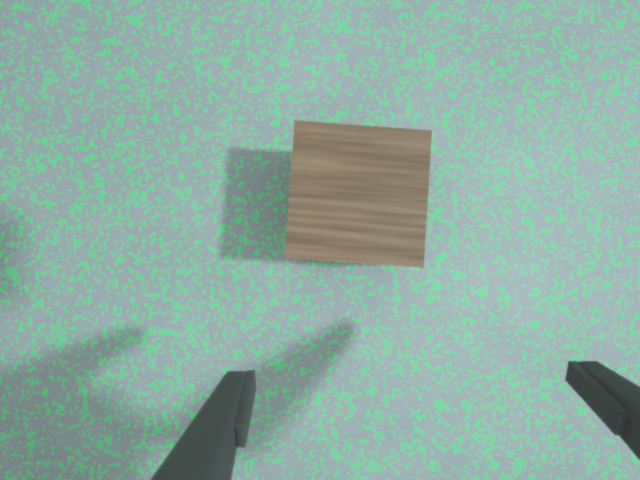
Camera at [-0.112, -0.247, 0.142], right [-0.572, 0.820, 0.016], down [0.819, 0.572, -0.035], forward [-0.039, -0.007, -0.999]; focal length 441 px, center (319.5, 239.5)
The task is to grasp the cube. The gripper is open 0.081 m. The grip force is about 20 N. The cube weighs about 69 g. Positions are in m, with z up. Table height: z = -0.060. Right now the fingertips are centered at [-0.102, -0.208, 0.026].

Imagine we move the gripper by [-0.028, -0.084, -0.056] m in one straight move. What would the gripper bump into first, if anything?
The cube

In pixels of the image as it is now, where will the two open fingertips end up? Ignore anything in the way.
[139, 156] and [347, 152]

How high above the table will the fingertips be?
0.030 m

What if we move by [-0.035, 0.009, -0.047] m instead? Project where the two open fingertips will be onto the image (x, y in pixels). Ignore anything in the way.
[348, 278] and [566, 273]

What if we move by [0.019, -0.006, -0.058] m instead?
[233, 368] and [441, 362]

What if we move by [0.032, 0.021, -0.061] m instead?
[272, 433] and [477, 427]
